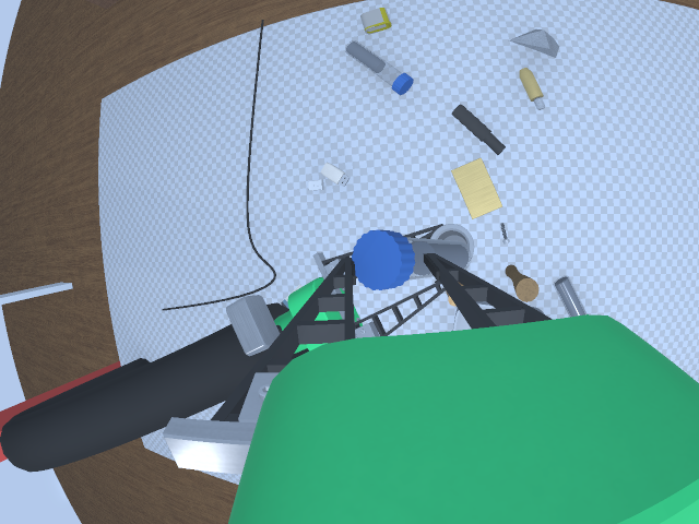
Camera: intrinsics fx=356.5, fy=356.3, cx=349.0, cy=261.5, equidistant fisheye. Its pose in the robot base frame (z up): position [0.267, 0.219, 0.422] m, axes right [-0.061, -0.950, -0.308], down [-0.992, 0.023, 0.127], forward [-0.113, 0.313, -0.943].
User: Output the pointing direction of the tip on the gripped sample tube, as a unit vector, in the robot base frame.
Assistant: [-0.10, -0.35, -0.93]

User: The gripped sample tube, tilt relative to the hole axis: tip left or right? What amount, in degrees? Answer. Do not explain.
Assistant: 19° right

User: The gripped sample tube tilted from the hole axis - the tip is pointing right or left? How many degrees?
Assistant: 19° right

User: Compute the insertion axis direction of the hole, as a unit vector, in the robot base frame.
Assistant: [-0.13, -0.02, -0.99]

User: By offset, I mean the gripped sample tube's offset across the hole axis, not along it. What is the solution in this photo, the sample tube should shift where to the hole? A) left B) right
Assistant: A

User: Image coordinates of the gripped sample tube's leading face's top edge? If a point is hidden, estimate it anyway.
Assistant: (456, 242)

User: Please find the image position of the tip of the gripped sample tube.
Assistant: (457, 257)

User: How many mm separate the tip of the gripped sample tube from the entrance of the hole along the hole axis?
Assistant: Hard to tell from nearly end-on: about 0 to 24 mm. A side view would help.

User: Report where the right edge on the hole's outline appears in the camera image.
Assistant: (467, 246)

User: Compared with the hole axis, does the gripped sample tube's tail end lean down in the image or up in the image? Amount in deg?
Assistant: 2° down

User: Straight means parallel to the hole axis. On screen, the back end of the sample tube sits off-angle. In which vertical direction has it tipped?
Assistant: Down

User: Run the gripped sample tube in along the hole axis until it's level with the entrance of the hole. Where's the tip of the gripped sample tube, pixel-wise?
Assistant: (457, 257)

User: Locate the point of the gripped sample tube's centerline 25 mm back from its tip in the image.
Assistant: (442, 257)

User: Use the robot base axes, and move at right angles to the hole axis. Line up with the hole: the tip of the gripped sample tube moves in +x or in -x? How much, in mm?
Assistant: 7 mm +x

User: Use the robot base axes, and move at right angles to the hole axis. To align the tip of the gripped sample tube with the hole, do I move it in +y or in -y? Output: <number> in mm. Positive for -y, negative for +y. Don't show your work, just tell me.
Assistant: -4

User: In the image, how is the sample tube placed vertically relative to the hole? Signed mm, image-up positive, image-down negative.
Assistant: -7 mm

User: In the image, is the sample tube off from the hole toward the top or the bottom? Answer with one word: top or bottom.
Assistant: bottom

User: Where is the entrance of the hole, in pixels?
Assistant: (451, 246)

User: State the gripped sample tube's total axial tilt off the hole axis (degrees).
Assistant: 19

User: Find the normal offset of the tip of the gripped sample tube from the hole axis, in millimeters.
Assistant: 9
